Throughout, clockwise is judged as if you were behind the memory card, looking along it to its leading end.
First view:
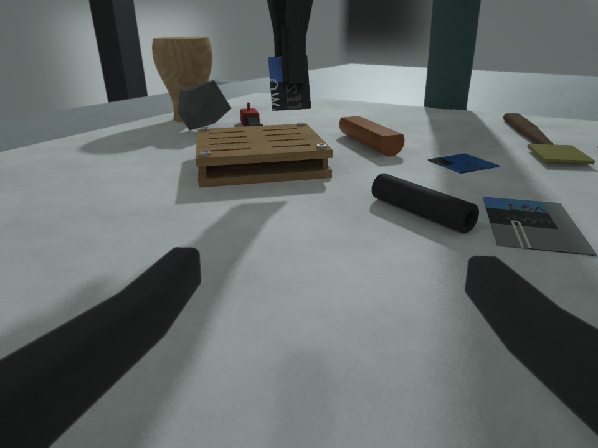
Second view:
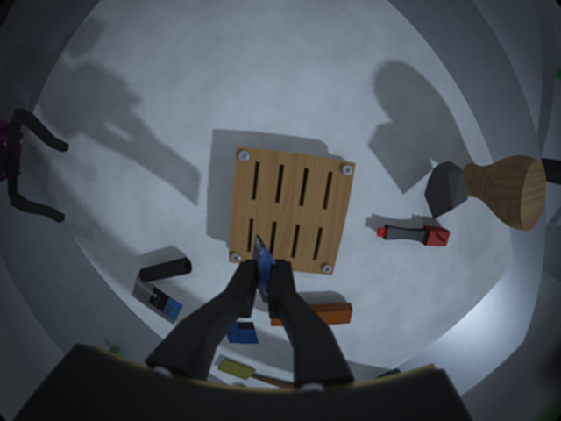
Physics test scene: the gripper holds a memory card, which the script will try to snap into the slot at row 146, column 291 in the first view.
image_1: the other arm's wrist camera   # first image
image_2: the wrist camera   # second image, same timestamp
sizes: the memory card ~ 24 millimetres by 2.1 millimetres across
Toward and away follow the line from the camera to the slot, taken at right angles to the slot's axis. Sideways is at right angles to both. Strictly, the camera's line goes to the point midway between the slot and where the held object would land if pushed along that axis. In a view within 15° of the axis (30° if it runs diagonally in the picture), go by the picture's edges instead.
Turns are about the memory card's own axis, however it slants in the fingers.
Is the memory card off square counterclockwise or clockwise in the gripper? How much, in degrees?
12° clockwise
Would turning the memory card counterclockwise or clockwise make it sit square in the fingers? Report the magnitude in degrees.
12° counterclockwise
